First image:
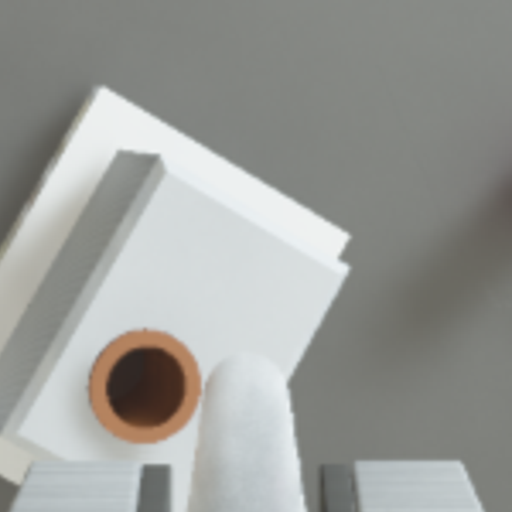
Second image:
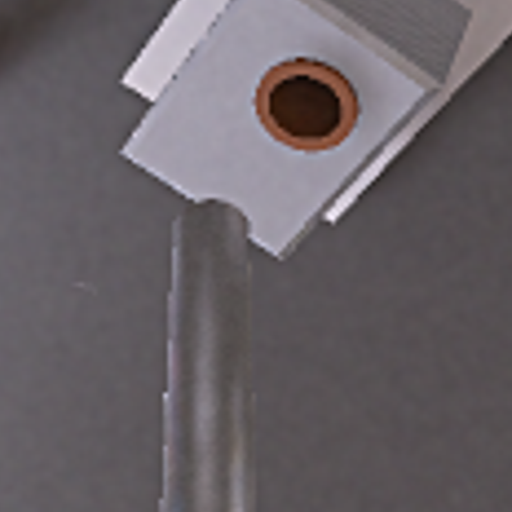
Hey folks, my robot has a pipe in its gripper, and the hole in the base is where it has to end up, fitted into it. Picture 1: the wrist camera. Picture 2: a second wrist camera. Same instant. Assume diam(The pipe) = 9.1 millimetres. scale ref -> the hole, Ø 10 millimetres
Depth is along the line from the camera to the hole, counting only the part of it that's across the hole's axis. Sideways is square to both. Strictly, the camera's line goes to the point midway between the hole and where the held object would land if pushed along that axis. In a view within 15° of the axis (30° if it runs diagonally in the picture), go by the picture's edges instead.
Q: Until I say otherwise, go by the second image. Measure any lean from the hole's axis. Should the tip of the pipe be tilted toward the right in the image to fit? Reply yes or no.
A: yes

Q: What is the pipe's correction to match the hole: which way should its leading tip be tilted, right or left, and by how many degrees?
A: Right, 15 degrees

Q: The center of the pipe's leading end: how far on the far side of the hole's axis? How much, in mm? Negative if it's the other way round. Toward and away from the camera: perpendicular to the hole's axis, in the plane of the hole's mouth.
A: 4
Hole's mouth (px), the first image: (146, 387)
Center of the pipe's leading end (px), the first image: (245, 395)
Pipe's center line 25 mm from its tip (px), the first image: (245, 434)
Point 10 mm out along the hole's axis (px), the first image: (165, 399)
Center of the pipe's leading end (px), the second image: (211, 229)
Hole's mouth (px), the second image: (305, 108)
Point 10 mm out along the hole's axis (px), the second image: (286, 143)
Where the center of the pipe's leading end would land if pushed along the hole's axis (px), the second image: (271, 121)
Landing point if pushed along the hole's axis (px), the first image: (182, 361)

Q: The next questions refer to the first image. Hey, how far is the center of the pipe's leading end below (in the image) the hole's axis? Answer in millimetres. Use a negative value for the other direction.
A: -5
